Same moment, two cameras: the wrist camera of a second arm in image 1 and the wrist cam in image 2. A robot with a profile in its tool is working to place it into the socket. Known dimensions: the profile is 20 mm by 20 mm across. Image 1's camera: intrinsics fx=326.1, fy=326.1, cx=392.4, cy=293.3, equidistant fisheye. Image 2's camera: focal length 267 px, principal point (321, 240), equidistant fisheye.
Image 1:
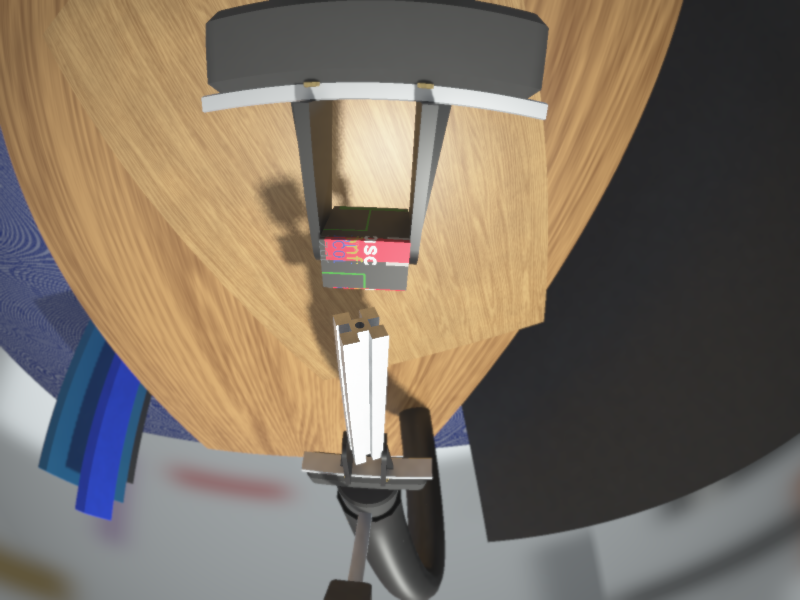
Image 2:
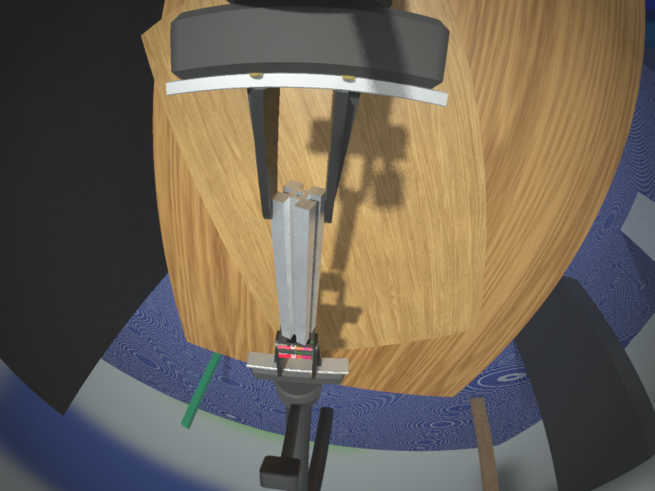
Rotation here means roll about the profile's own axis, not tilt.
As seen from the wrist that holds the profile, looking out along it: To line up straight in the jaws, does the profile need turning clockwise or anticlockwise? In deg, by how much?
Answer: 22° anticlockwise
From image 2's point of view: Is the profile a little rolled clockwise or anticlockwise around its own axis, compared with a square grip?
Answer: clockwise
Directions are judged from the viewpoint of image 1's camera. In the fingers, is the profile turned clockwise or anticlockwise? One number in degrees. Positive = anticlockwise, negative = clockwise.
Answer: 22
